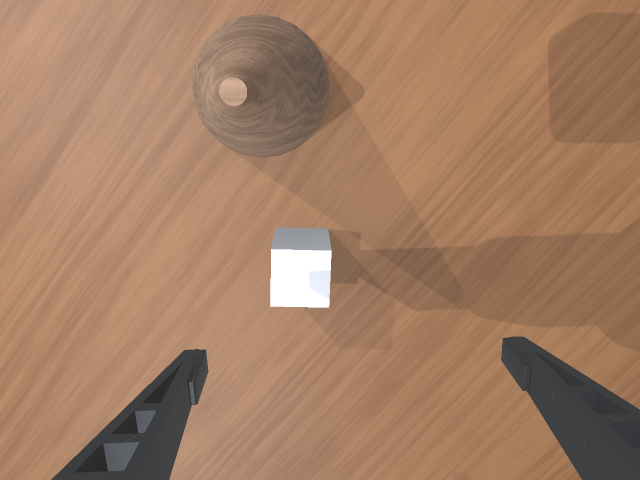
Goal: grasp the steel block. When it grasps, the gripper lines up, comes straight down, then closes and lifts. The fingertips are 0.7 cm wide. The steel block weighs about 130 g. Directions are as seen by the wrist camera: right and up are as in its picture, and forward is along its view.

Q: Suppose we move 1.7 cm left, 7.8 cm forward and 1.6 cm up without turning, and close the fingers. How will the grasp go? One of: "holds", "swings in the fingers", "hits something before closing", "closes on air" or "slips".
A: holds
